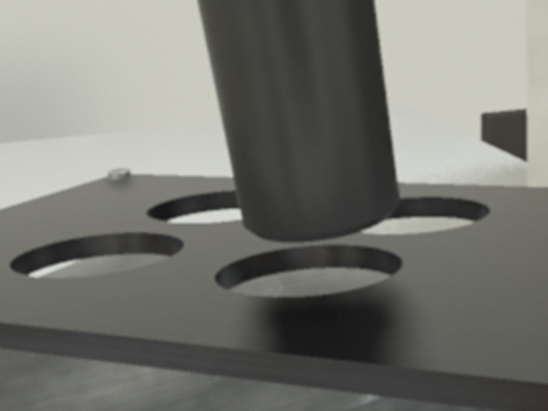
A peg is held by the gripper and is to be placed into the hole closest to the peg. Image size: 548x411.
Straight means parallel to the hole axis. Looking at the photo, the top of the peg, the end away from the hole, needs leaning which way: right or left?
right

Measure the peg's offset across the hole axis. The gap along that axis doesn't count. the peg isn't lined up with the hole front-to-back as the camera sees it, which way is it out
back, away from the camera

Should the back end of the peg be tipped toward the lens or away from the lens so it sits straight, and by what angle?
Away from the lens, 3°

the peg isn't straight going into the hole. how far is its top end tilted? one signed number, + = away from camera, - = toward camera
-3°

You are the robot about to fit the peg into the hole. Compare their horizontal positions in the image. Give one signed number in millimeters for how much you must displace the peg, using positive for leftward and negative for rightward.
+3.7 mm
